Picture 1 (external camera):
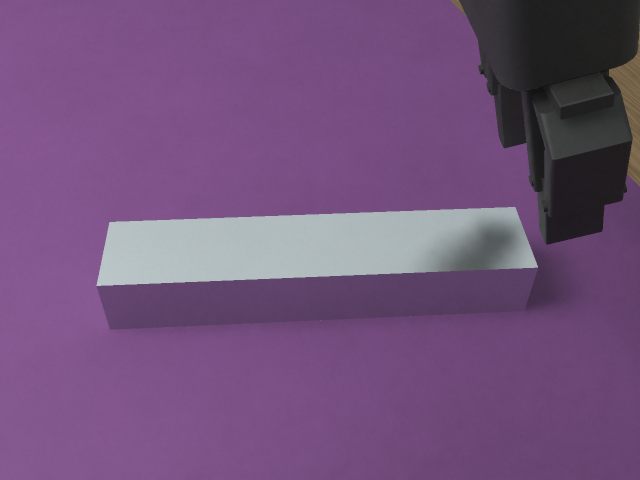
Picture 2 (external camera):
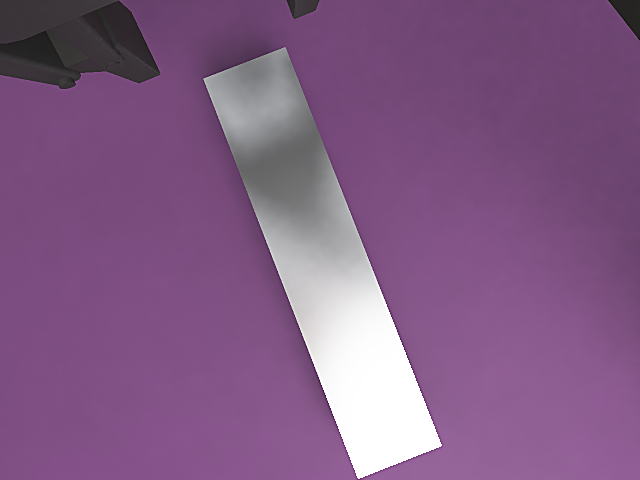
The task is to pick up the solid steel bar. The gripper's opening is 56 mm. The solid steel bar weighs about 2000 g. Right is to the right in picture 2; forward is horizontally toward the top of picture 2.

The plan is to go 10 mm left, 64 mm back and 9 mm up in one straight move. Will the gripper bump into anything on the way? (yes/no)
no
